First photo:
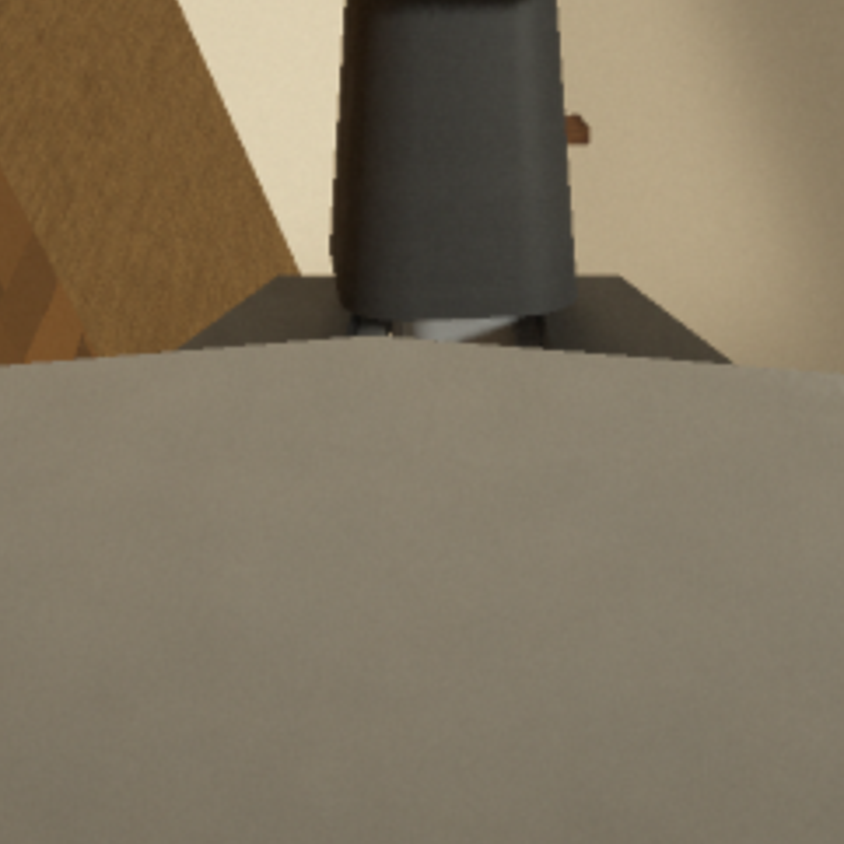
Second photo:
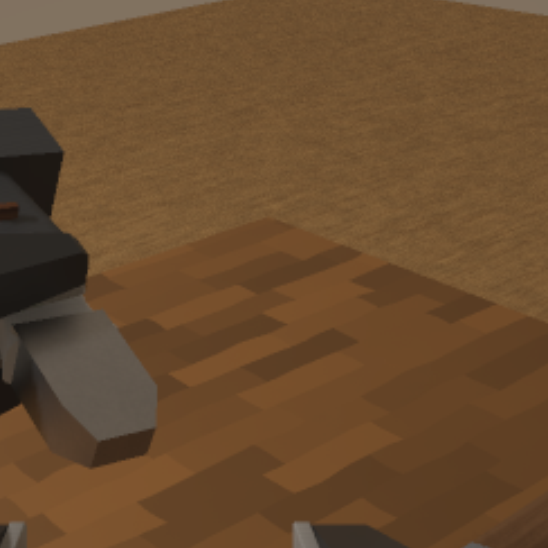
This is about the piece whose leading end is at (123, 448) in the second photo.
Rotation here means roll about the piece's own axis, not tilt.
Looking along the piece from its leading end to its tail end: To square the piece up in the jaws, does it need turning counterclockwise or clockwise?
Counterclockwise
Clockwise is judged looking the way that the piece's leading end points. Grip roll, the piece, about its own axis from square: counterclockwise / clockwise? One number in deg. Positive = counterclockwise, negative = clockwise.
7.7
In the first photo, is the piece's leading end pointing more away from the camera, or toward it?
Away
